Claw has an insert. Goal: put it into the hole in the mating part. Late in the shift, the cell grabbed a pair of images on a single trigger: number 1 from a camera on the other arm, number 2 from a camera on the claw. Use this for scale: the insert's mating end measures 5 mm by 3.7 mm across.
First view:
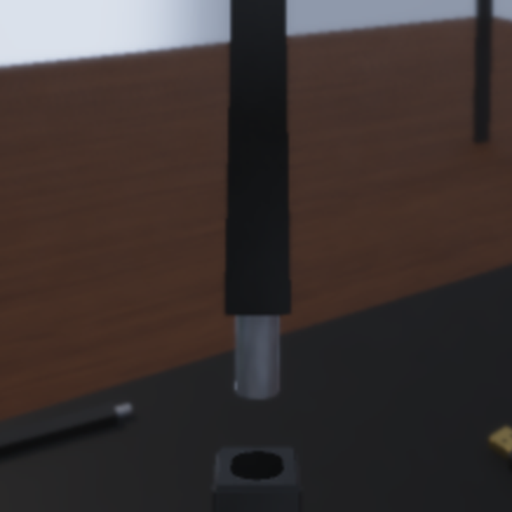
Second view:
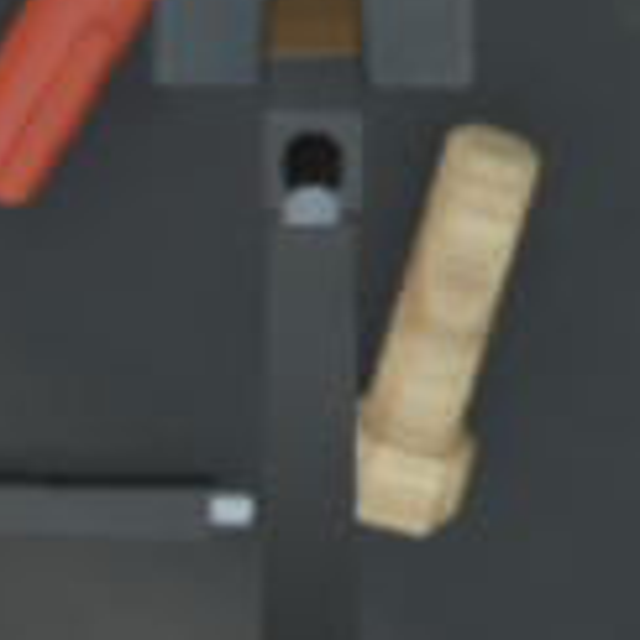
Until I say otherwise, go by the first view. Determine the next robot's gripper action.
It's lined up and straight, so guide it straight in.
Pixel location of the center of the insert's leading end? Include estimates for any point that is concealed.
(257,389)
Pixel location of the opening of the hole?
(257,465)
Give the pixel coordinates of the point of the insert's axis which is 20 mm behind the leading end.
(258,142)
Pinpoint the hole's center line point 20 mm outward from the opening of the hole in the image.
(257,208)
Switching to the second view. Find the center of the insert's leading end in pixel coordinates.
(312,216)
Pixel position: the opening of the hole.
(312,166)
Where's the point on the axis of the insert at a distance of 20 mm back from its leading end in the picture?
(311,433)
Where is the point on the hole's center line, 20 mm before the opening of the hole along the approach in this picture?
(311,365)
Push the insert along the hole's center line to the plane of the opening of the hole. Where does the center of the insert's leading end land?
(312,166)
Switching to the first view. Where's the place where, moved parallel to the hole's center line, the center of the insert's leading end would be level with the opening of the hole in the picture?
(257,465)
